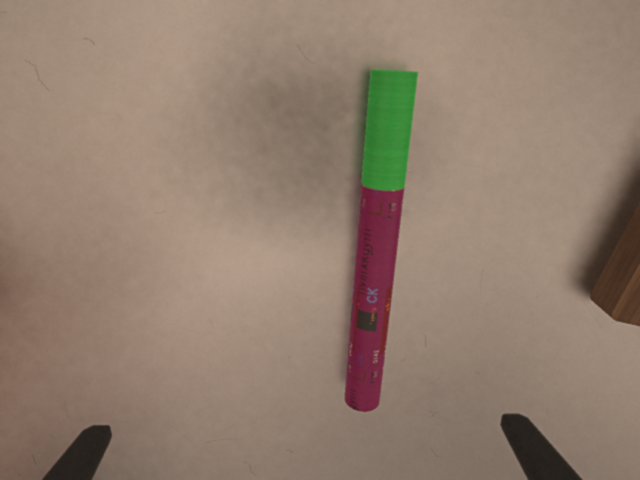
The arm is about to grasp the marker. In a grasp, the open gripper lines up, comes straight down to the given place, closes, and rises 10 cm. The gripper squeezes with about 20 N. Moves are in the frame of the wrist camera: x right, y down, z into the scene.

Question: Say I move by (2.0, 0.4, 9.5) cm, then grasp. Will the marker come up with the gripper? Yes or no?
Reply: Yes
